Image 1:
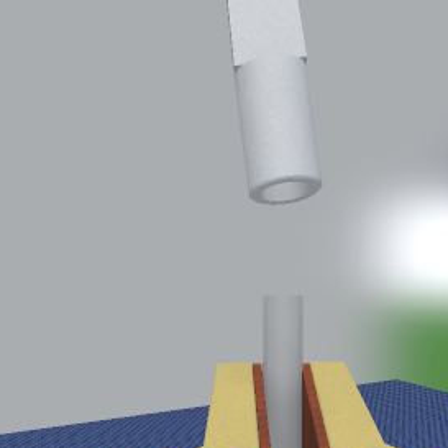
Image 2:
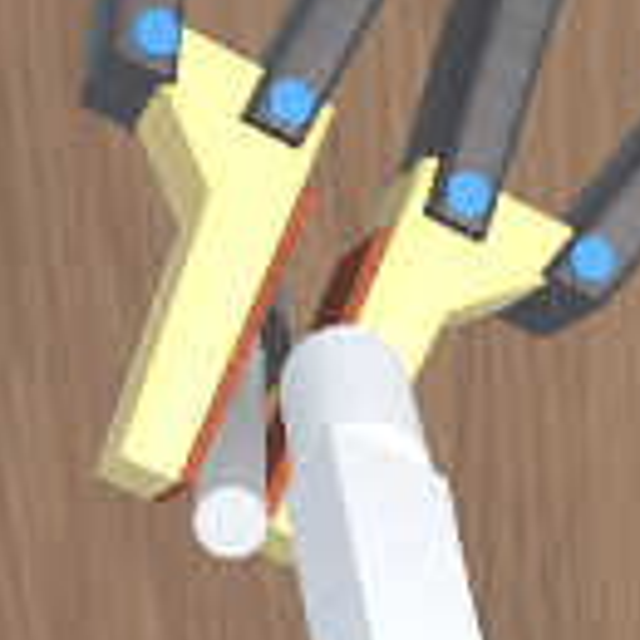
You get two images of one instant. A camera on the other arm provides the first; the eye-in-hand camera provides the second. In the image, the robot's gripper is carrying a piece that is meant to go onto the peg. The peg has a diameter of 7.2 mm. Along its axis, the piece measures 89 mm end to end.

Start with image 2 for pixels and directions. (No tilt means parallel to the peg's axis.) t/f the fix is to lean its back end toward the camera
true
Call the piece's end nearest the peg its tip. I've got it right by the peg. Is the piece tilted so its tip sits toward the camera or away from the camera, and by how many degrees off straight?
Tip toward the camera, 9.7°
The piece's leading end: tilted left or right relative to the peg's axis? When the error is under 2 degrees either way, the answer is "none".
Left
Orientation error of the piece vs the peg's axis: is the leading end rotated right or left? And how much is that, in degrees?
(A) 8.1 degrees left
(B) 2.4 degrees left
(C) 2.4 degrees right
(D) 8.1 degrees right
B
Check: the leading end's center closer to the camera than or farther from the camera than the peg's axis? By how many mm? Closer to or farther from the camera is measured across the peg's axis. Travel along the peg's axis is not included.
Closer, 16.9 mm
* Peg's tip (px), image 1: (283, 296)
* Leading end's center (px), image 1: (285, 191)
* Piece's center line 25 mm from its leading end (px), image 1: (266, 43)
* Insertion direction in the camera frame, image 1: [-0.01, 1.00, -0.01]
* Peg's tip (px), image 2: (231, 522)
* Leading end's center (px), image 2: (343, 384)
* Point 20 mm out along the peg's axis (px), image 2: (230, 593)
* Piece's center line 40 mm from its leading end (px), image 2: (389, 609)
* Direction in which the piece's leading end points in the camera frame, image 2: [-0.06, -0.60, 0.80]
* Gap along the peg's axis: 14.2 mm
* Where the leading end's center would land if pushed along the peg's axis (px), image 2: (337, 344)
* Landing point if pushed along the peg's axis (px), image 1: (285, 282)
